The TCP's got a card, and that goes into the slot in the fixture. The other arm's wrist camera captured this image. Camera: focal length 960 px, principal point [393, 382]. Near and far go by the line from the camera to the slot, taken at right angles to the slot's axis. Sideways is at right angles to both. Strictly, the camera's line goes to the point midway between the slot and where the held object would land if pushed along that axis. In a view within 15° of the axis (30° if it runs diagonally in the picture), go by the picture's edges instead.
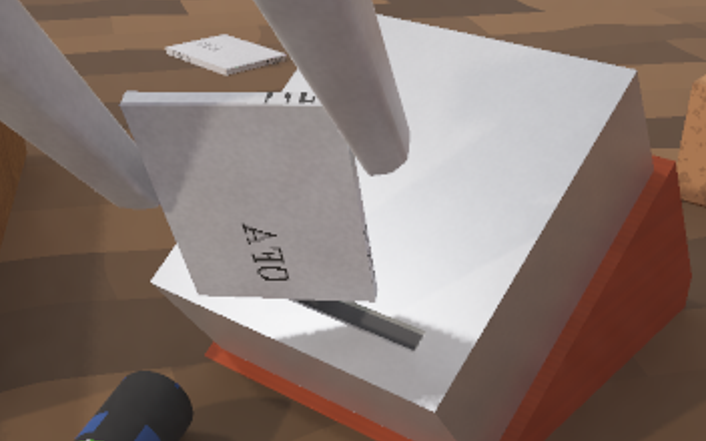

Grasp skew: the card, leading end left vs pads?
yes

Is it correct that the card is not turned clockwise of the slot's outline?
Yes

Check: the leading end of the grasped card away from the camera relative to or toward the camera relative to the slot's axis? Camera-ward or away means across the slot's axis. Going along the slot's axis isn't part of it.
away

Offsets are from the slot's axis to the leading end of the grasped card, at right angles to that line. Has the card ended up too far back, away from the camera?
Yes

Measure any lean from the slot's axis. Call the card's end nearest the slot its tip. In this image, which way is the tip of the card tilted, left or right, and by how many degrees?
Left, 16 degrees

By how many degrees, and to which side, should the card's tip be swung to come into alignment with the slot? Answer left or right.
16 degrees, right
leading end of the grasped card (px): [287, 293]
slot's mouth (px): [344, 311]
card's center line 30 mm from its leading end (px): [234, 112]
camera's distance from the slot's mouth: 13.1 cm
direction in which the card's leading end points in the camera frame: [0.10, 0.57, 0.82]
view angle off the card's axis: 42°
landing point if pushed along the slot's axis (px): [307, 316]
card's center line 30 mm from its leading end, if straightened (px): [166, 152]
